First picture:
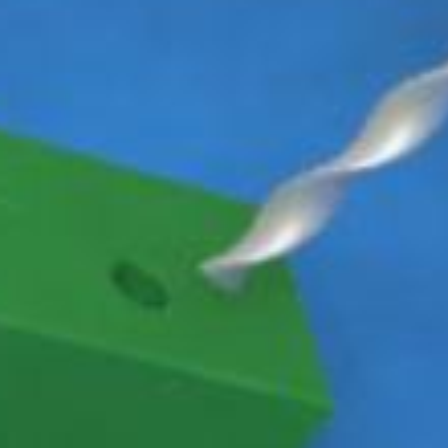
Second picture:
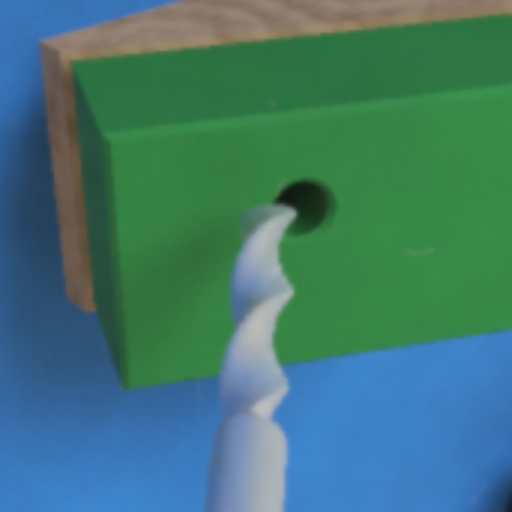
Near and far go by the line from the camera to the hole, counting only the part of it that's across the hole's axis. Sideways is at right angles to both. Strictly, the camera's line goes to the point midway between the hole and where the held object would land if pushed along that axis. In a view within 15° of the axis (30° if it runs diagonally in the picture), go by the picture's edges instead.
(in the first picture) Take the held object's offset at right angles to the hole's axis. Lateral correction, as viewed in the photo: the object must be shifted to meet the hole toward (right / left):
Left
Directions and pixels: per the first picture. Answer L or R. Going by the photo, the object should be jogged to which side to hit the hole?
L
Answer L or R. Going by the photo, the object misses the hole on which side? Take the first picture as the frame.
R
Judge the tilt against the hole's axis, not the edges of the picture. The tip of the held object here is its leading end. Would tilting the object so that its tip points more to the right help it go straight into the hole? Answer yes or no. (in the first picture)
yes
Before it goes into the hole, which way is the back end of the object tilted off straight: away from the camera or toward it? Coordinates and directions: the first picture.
The back end is tilted 10.5° away from the camera.
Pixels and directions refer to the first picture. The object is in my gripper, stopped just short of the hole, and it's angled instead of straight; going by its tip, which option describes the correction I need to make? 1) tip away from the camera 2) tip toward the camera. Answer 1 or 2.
1
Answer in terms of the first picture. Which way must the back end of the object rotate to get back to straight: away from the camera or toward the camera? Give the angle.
Toward the camera, 10.5°
